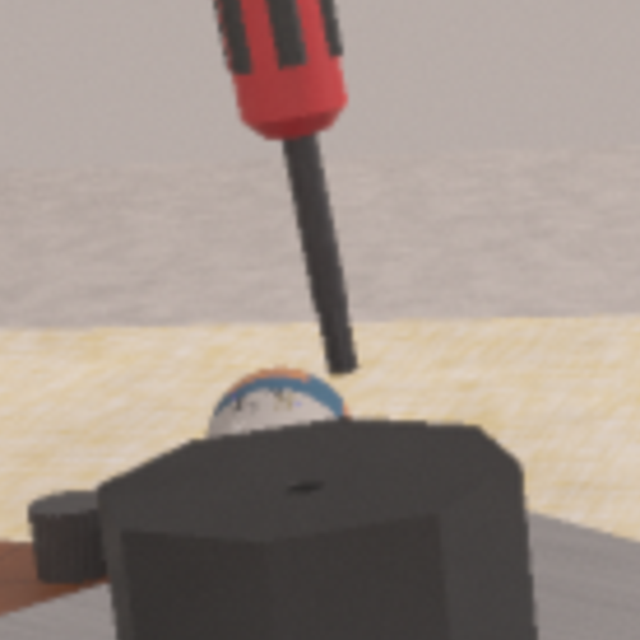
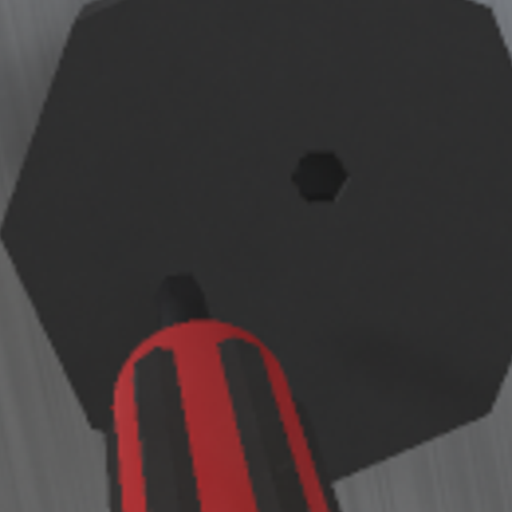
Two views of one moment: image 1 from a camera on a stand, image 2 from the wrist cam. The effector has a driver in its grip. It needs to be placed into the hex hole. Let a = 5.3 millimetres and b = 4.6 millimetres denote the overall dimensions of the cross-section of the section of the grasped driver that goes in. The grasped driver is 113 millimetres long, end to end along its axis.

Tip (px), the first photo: (343, 372)
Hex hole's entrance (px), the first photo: (303, 486)
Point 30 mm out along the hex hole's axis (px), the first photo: (279, 281)
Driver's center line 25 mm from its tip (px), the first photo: (312, 205)
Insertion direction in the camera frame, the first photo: [0.08, 0.94, 0.34]
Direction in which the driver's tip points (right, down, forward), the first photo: [0.16, 0.94, 0.30]
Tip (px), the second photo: (179, 295)
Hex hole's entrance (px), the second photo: (320, 178)
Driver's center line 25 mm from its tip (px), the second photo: (192, 362)
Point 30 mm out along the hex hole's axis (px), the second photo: (342, 218)
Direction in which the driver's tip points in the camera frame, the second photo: [-0.04, -0.33, 0.94]
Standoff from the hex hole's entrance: 11.9 mm
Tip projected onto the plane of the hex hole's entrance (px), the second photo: (178, 275)
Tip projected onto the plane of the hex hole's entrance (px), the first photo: (352, 449)
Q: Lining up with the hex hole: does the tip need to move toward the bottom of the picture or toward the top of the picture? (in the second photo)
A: Up
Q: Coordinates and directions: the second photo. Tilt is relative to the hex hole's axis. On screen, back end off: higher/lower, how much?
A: Lower, 5°
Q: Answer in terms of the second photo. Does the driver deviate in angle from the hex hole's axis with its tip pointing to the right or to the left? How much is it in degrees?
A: 2 degrees left
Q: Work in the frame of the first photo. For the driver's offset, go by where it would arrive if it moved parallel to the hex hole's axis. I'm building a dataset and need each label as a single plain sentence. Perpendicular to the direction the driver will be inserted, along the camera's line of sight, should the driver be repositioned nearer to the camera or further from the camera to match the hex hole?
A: It should be repositioned nearer to the camera.
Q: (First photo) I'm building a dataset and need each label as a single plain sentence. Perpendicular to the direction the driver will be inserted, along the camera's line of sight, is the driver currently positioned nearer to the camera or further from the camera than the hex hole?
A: It is positioned further from the camera.
